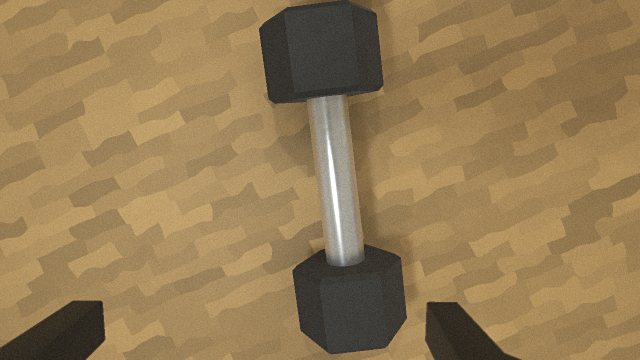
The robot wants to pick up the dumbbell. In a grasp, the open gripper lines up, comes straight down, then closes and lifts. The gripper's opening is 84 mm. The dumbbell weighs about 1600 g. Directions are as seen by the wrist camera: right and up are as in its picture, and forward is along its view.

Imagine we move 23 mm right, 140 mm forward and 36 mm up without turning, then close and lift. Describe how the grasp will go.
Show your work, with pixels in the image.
Open fingertips: (264, 182) and (406, 182)
Their height above the table: 37 mm
Way in: clear.
The fingers overlap it by 5 mm from their tips.
They meet a corner or a slope.
That's too steep for friction to hold.
Answer: It slips out of the fingers as they lift.

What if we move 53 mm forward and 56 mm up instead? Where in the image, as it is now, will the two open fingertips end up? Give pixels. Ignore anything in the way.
(173, 131) and (391, 132)

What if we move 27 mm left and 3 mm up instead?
(0, 310) and (322, 311)

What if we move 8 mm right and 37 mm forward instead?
(182, 285) and (422, 286)

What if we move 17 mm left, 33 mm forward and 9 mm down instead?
(102, 315) and (350, 316)

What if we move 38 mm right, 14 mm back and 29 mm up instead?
(240, 212) and (606, 213)

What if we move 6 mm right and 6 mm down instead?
(126, 345) and (448, 346)
